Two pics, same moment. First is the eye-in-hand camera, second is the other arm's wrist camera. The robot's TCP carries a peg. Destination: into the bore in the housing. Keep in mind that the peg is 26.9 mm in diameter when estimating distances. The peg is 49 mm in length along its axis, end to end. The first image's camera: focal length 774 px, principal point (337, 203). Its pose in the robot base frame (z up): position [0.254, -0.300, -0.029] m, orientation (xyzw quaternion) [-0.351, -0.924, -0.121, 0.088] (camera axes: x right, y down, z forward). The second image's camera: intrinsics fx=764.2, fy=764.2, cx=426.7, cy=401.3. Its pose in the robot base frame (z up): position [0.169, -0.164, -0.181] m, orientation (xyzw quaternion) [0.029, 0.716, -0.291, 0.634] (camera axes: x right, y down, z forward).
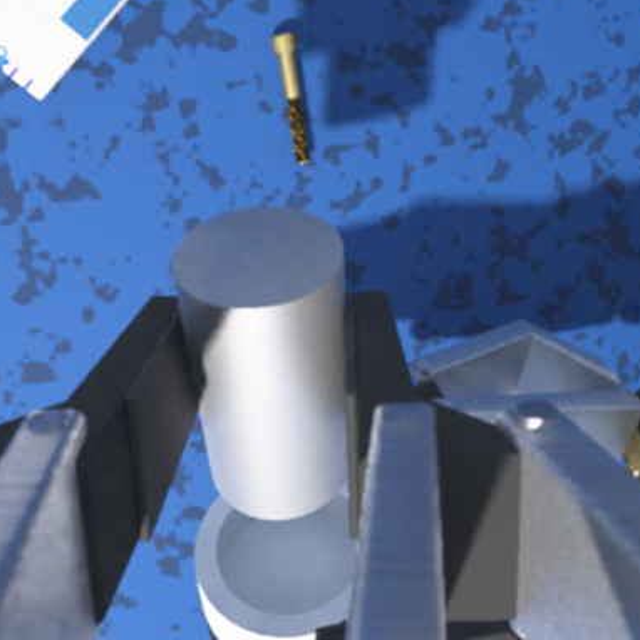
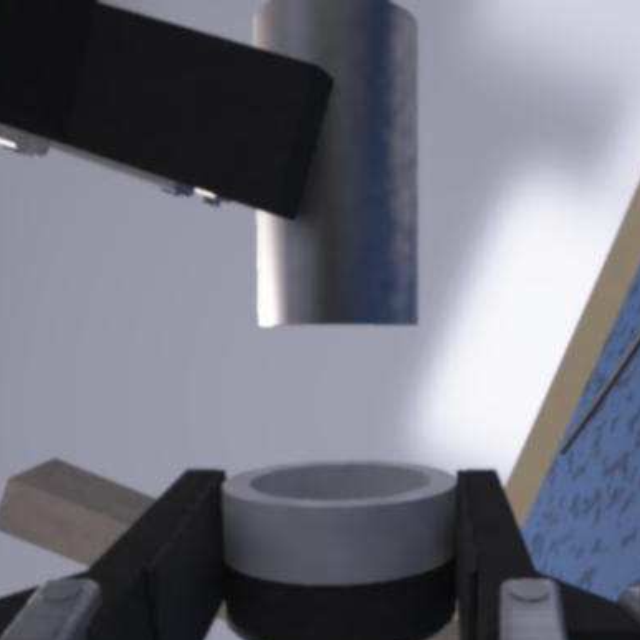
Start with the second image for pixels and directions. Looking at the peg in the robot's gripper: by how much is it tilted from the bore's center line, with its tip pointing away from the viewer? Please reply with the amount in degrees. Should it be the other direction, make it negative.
0
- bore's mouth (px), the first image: (290, 541)
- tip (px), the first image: (282, 457)
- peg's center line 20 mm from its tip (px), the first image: (273, 384)
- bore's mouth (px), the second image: (341, 480)
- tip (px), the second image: (339, 325)
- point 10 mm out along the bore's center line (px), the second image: (340, 423)
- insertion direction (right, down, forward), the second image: [0.00, 1.00, 0.10]
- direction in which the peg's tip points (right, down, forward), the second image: [0.00, 1.00, 0.09]
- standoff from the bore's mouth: 27.0 mm
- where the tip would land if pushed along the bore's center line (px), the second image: (341, 480)
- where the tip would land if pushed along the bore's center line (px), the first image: (291, 541)
